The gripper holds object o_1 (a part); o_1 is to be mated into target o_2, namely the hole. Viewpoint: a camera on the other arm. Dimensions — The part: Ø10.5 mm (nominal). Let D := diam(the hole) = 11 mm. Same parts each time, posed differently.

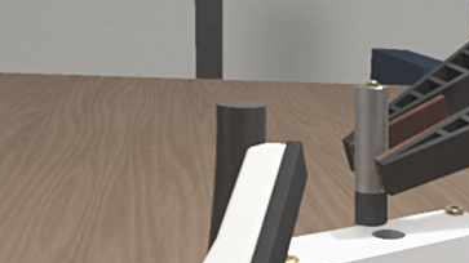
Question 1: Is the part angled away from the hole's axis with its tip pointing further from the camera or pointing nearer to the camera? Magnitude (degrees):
3° nearer
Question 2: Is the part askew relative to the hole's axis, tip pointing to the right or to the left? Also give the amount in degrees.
2° right
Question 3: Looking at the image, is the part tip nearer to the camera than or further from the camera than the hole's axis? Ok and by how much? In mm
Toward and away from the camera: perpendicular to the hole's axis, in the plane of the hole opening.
1.0 mm further
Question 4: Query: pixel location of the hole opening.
(388, 234)

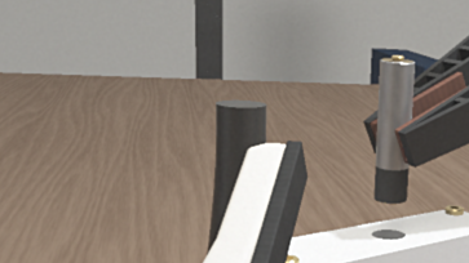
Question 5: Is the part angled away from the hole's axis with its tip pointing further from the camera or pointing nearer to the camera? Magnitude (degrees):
0°
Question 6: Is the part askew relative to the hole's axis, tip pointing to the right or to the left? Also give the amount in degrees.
0°
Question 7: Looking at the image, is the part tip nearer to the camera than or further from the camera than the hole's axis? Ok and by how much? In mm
0.0 mm
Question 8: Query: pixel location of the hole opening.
(388, 234)
